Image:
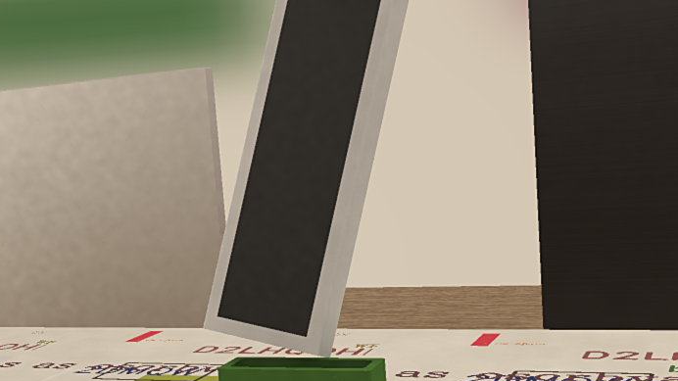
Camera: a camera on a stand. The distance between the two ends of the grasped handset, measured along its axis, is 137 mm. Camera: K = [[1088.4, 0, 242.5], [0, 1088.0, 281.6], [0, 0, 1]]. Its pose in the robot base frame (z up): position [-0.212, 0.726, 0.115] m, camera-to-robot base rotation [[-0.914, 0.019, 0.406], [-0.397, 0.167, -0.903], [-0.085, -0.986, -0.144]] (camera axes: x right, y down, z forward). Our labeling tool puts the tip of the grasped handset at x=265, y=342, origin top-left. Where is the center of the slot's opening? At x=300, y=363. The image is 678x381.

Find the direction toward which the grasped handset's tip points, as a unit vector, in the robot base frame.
[0.21, 0.27, -0.94]

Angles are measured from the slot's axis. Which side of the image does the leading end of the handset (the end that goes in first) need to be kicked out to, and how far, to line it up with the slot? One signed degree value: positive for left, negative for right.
-17°

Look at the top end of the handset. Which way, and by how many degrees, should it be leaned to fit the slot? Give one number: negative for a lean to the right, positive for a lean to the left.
+17°

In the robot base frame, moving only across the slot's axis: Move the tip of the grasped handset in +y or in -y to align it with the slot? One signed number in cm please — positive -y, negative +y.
-0.54

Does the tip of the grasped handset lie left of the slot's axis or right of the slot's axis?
left

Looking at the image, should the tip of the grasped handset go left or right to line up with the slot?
right

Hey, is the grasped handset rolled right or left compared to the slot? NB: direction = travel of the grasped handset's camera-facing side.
left

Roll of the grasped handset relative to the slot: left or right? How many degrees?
9° left

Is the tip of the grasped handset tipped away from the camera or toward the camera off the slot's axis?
toward

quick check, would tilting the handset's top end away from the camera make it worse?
yes

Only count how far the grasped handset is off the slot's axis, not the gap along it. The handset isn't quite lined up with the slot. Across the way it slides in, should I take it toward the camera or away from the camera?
toward

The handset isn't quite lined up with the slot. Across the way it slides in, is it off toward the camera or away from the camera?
away

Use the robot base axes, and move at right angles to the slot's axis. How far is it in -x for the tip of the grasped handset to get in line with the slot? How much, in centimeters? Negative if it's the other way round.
+1.41
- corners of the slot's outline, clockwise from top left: x=228, y=366, x=241, y=358, x=374, y=360, x=363, y=368
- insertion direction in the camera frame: [0.09, 0.99, 0.14]
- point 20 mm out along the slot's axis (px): x=295, y=302
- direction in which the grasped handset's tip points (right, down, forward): [-0.22, 0.98, -0.02]
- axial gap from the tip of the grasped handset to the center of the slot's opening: 0.56 cm
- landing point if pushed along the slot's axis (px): x=266, y=359
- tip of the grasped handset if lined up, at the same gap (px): x=299, y=346
